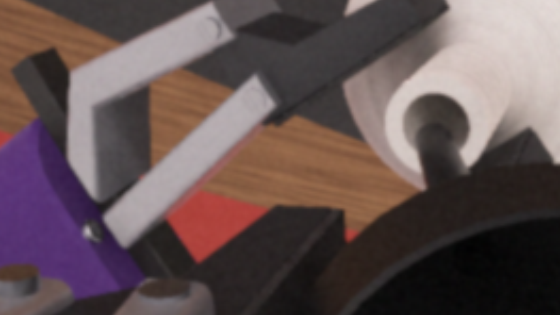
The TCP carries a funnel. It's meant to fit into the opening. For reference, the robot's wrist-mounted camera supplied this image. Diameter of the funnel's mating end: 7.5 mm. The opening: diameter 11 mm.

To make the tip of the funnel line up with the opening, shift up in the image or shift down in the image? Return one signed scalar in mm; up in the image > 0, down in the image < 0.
+2
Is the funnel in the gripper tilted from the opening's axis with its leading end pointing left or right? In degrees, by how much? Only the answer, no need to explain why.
Left, 18°
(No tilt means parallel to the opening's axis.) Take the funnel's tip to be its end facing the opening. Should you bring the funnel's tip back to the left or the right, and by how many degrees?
The right, 18°
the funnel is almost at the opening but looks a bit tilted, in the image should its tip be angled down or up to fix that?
its tip should be angled down.
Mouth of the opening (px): (435, 126)
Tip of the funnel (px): (433, 140)
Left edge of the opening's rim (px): (402, 125)
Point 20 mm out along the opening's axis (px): (408, 161)
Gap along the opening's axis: 2 mm
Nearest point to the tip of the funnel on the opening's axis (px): (432, 130)
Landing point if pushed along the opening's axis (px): (436, 136)
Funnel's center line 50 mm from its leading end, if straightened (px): (346, 255)
